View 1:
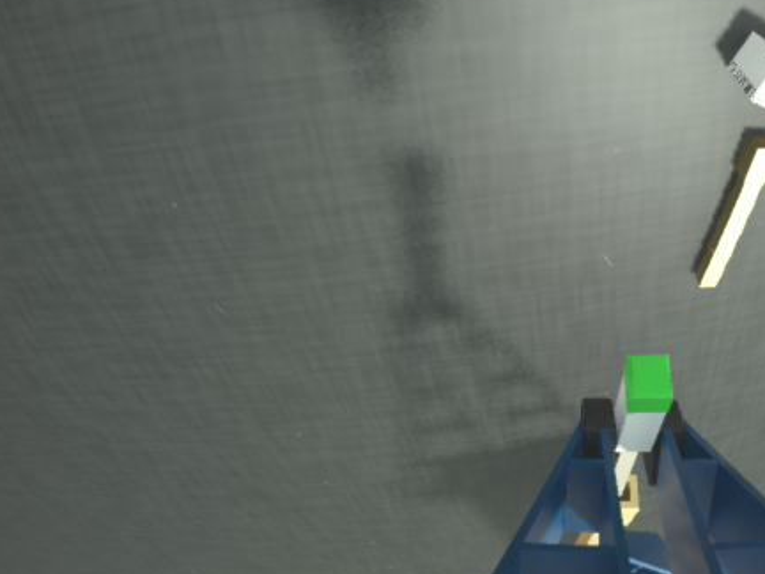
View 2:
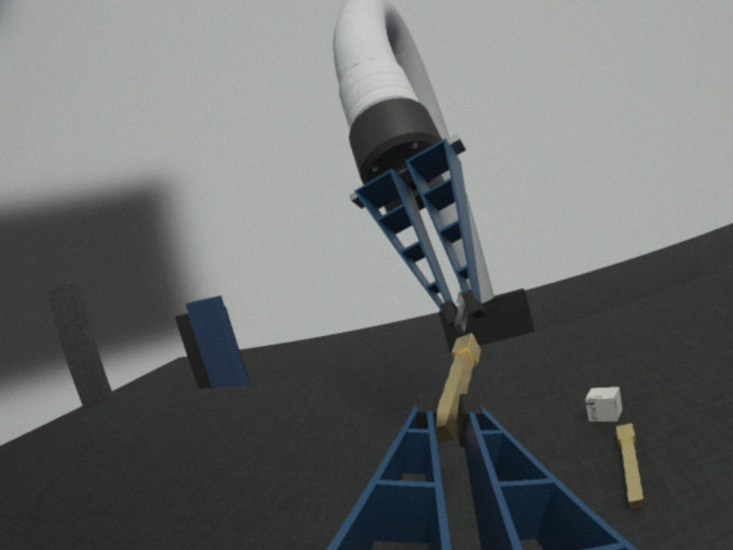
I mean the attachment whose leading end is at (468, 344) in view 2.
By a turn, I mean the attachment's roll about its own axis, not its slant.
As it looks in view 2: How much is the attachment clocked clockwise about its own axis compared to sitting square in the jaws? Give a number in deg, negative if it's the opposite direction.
-32
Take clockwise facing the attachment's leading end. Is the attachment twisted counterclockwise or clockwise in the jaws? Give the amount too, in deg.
Clockwise, 32°
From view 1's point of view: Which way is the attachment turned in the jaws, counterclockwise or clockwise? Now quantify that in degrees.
Clockwise, 32°
